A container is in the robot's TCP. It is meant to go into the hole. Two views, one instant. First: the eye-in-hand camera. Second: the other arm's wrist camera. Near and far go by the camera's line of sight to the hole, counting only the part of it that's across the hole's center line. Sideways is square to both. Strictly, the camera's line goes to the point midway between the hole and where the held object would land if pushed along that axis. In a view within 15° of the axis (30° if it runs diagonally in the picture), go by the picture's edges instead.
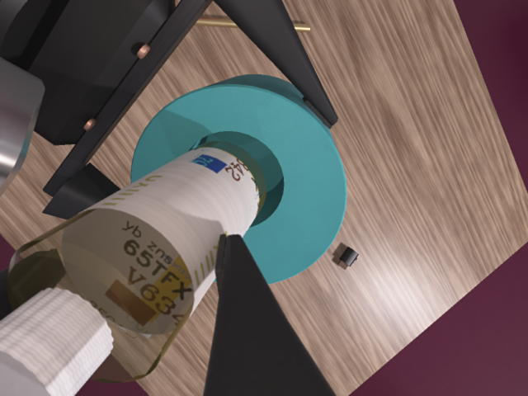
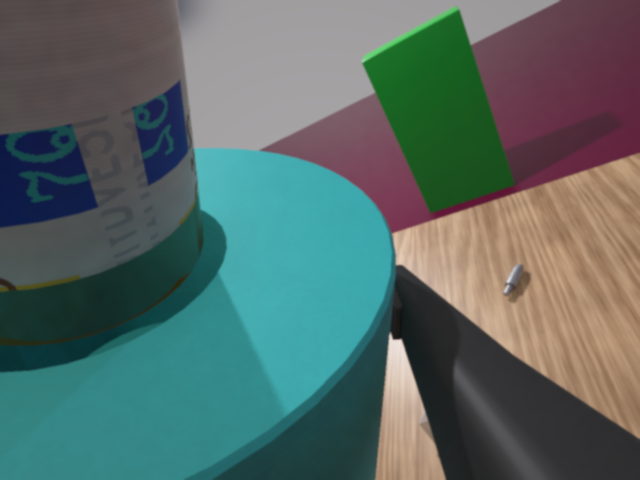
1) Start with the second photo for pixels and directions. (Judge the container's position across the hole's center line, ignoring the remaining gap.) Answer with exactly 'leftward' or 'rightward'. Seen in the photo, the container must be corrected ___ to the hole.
rightward
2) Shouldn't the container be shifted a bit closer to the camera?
No
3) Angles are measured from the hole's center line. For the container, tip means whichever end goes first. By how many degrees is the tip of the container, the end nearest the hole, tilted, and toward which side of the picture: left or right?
2° to the left
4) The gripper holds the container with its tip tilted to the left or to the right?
The tip is tilted to the left.
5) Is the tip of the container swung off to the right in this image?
No.
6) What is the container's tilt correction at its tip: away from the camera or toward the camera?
The tip needs 10° toward the camera.
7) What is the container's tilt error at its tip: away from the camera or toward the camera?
The tip is off by 10° away from the camera.
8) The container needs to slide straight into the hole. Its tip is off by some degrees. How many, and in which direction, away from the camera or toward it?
10 degrees, away from the camera.
